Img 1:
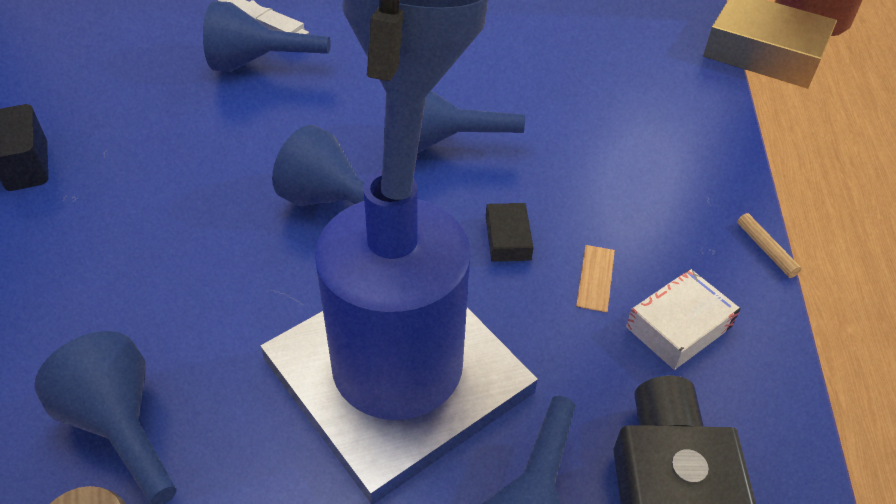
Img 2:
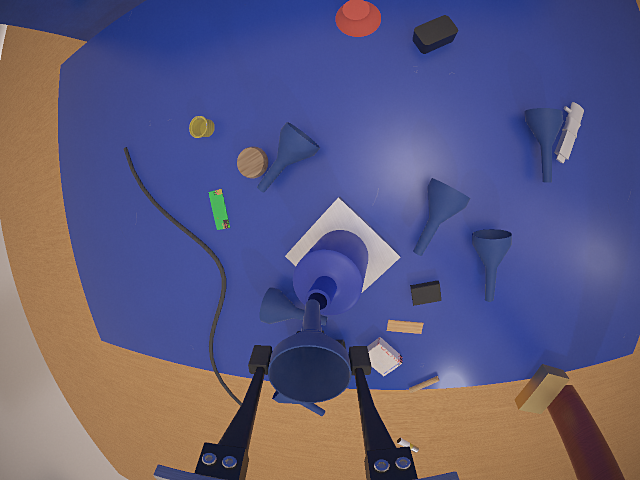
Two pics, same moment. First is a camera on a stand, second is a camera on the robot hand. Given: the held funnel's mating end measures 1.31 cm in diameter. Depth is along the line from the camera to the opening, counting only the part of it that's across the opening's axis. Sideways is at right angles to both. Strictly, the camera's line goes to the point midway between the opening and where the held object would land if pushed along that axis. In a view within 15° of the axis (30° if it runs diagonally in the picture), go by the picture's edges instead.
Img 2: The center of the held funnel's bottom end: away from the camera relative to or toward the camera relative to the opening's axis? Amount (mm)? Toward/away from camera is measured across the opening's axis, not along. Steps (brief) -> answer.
Img 2: tip at (312, 305), opening at (317, 301)
Img 1: tip at (396, 191), opening at (390, 187)
Let g be the gap along the axis, d the offset away from img 2's camera, and s the offset to the right in img 2
s ≈ -1.8 mm
In img 2 it looks 4.4 mm out along the axis: 0.49 g + 0.87 d + 0.01 s = 4.4
In img 1 it looks -1.4 mm out along the axis: 0.72 g - 0.45 d + 0.53 s = -1.4
Solving: g = 1.9 mm, d = 4.0 mm
So: 4.0 mm away

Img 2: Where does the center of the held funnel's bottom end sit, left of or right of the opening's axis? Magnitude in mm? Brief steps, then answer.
Tip at (312, 305), opening at (317, 301)
Gap along the axis ≈ 1.8 mm
Pushed straight in, it lands at (313, 304)
Its miss has a component of 2.4 px left
Scale that way ≈ 1.36 px/mm
Offset = 2.4 / 1.36 = 1.8 mm
So: 1.8 mm left

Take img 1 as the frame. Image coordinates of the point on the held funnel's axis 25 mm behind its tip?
(402, 128)

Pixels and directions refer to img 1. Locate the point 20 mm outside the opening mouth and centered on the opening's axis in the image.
(388, 144)

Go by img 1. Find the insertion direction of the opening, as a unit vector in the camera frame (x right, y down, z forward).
[-0.02, 0.66, 0.75]

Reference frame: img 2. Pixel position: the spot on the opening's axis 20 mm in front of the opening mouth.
(310, 314)

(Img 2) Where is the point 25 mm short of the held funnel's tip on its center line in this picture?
(311, 324)

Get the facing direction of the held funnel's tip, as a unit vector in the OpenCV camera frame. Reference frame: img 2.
[0.00, -0.31, 0.95]

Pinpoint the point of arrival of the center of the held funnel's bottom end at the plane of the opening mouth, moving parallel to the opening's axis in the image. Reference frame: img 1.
(396, 195)
